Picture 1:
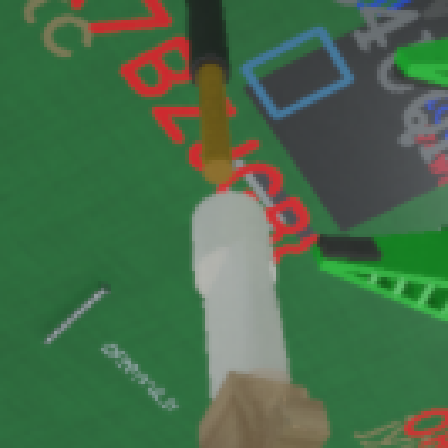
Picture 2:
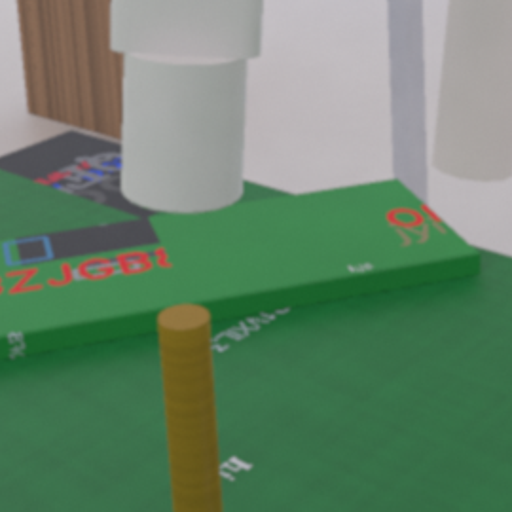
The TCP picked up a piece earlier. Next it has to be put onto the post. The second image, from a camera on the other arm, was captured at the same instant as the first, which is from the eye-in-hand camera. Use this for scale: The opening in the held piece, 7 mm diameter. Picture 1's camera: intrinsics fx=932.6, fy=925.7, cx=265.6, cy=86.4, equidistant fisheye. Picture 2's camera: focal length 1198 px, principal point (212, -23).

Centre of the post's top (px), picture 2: (183, 316)

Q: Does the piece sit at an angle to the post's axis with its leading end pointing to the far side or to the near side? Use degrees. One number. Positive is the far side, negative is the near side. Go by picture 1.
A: 6

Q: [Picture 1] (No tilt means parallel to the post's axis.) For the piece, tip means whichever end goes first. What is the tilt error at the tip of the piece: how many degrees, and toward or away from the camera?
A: 6° away from the camera
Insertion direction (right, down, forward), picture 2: [0.06, 0.98, 0.21]
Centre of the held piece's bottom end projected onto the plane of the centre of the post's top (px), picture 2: (191, 319)
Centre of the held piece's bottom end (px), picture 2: (182, 191)

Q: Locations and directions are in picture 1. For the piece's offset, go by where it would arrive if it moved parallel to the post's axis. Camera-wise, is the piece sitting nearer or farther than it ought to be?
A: nearer

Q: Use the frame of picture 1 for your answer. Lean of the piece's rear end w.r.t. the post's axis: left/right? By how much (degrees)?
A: 1° right
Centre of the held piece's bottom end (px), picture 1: (229, 221)
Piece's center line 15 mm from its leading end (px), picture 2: (185, 78)
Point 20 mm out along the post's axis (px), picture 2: (173, 174)
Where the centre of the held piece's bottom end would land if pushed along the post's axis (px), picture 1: (224, 169)
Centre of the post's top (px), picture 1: (218, 171)
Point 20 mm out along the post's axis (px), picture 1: (224, 230)
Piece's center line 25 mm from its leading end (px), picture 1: (238, 298)
